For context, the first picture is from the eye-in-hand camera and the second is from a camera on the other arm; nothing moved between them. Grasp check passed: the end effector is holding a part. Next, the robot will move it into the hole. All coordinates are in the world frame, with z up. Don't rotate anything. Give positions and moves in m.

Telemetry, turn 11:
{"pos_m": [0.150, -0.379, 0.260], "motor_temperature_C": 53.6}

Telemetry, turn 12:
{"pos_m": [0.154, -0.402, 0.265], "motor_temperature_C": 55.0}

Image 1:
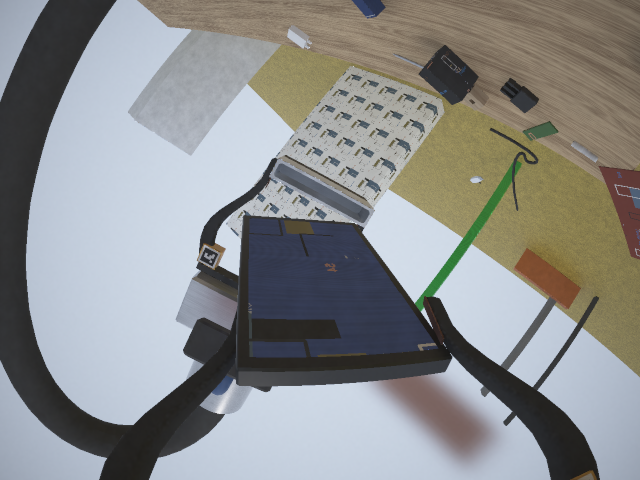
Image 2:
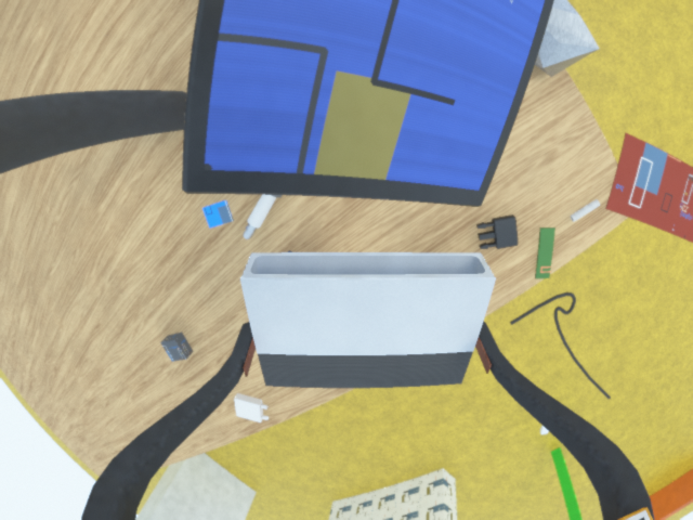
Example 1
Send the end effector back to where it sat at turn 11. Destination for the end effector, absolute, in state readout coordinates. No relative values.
[0.150, -0.379, 0.260]
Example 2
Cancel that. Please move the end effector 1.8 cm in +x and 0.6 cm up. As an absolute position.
[0.172, -0.402, 0.271]
